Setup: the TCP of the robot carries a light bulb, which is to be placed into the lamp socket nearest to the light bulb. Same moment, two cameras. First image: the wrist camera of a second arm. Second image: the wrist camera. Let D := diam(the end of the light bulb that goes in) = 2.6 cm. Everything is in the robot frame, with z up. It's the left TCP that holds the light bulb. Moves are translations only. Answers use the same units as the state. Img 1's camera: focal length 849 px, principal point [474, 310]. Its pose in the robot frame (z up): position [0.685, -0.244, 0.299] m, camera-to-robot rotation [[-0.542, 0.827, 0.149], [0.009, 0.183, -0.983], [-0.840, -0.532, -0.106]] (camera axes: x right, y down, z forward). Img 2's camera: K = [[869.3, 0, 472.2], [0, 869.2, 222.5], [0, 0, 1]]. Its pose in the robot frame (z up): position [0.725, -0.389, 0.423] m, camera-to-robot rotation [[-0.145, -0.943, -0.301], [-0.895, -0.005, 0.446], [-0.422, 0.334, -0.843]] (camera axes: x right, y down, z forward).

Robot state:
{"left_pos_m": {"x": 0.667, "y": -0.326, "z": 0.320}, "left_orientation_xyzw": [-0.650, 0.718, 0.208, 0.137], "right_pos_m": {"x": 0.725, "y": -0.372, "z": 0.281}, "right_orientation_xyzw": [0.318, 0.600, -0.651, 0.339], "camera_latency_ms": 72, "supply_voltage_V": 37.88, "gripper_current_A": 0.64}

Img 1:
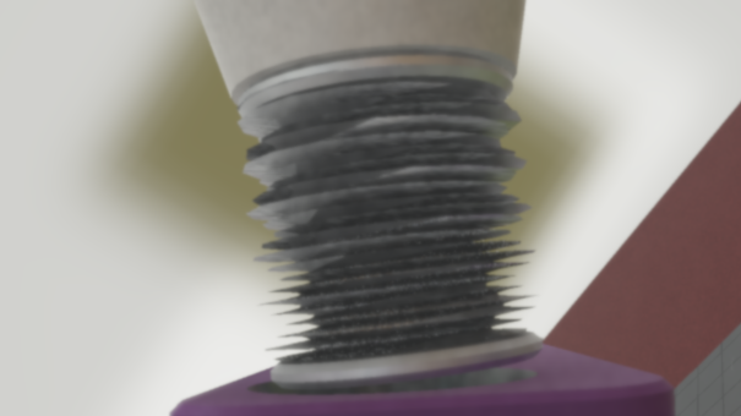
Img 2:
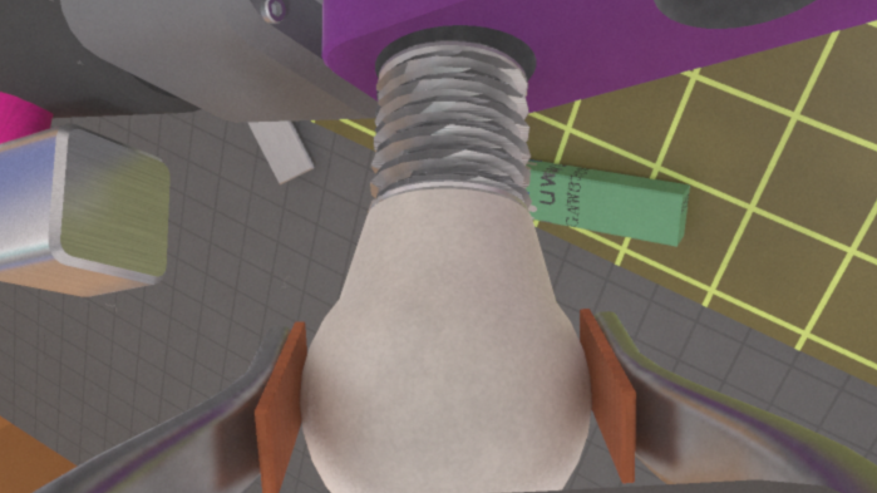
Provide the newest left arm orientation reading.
[-0.650, 0.718, 0.208, 0.137]

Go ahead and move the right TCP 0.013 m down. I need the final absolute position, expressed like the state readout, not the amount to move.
{"x": 0.725, "y": -0.372, "z": 0.268}
